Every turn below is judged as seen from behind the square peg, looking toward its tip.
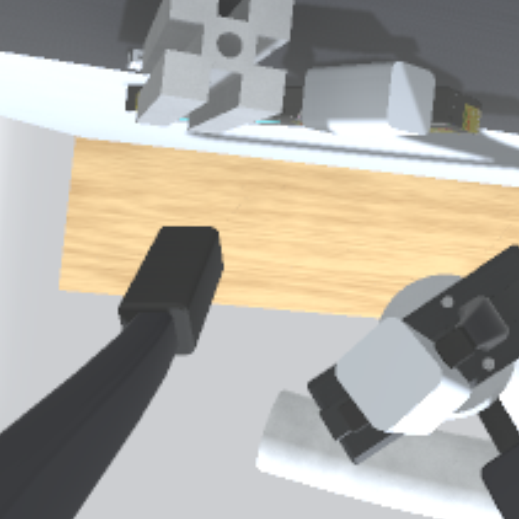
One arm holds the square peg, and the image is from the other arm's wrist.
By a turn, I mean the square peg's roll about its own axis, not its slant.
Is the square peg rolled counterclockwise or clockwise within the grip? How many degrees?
9 deg clockwise
